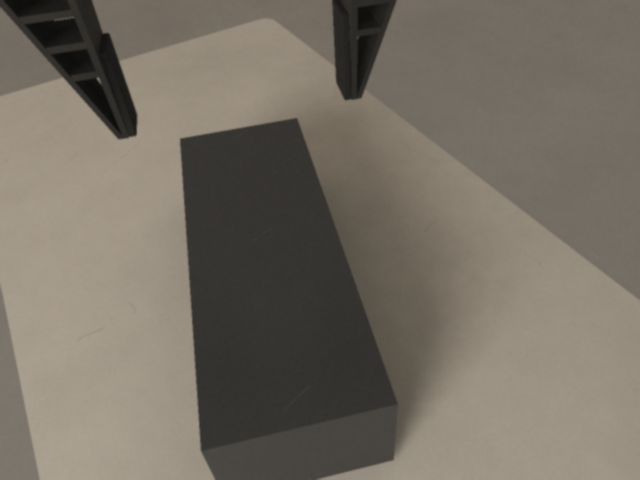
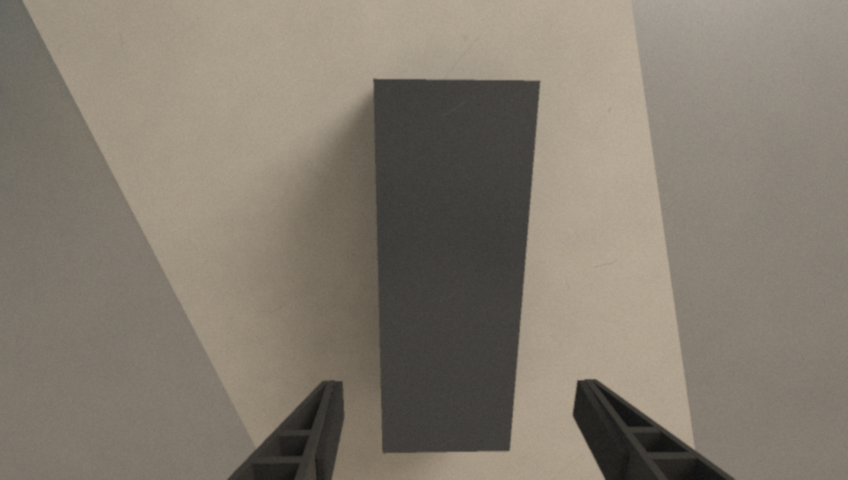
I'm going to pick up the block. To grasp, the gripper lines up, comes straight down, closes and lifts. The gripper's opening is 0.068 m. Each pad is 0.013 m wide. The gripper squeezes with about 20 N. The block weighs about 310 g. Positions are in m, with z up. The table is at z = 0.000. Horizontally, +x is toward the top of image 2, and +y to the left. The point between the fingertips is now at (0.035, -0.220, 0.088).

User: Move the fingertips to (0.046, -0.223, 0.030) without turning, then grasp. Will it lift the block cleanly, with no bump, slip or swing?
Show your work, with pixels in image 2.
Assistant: Open fingertips: (368, 285) and (533, 285)
Their height above the table: 0.030 m
Way in: clear.
The fingers overlap it by 0.008 m from their tips.
Width at the pads: 0.056 m
Once gripped, the pads press on it head-on.
Weight: about 310 g
Center of mass: (447, 272), 0.001 m horizontally from the middle of where it's gripped
The pads can hold that.
Answer: Yes.
